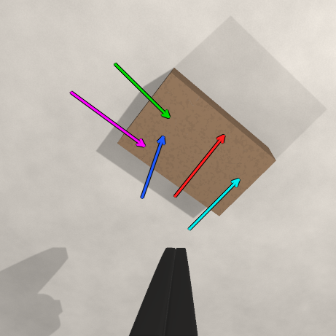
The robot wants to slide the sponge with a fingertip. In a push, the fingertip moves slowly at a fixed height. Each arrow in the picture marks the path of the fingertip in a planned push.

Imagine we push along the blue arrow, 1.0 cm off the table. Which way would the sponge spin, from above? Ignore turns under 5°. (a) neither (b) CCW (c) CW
c
